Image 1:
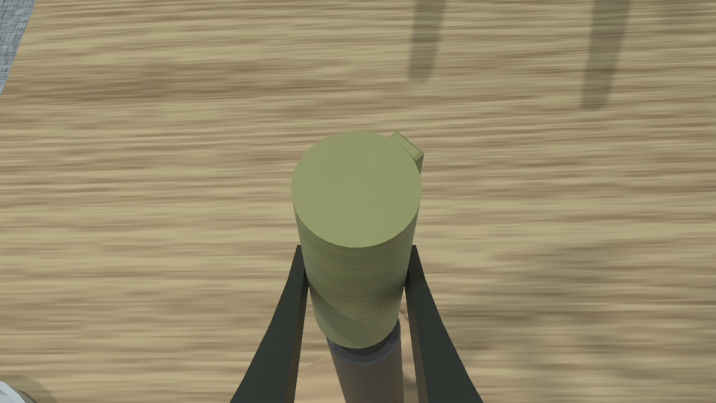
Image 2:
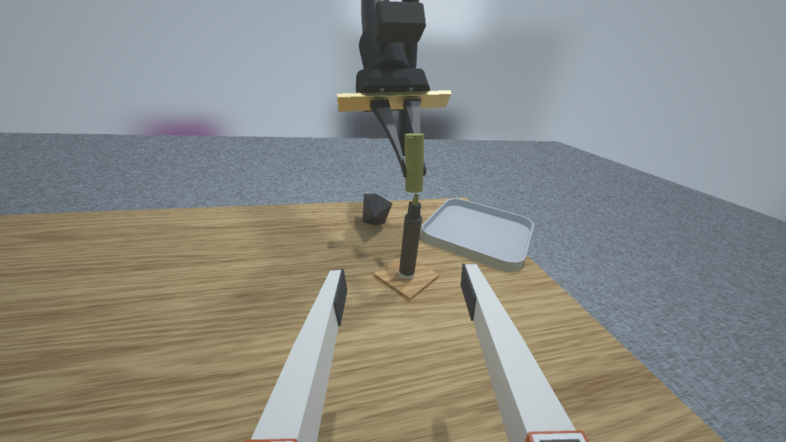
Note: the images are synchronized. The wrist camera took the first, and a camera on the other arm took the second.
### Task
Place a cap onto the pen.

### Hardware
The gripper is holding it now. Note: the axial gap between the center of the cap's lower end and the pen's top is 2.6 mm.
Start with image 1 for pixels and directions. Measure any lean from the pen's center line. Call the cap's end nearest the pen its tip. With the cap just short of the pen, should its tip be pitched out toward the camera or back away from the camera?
Out toward the camera

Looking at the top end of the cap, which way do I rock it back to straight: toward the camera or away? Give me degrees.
Away from the camera, 7°

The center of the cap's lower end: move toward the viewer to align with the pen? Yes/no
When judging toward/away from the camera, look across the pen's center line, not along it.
No

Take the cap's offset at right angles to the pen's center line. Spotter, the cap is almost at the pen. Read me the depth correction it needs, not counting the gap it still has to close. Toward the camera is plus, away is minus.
-6.4 mm

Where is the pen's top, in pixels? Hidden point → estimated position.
[355, 284]

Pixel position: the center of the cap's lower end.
[356, 306]

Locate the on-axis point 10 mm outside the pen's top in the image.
[351, 264]

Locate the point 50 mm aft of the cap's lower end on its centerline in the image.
[356, 209]

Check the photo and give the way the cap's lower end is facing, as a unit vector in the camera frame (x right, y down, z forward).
[0.00, 0.43, 0.90]

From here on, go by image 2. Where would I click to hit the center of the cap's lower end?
[414, 190]

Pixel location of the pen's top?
[416, 194]

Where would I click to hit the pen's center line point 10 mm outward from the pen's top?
[417, 186]

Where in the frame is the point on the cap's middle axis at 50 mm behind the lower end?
[414, 142]

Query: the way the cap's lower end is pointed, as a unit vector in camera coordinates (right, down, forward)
[0.03, 0.91, 0.41]

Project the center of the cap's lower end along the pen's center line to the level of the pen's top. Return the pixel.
[413, 192]

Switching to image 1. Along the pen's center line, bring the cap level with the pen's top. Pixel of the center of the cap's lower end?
[357, 310]
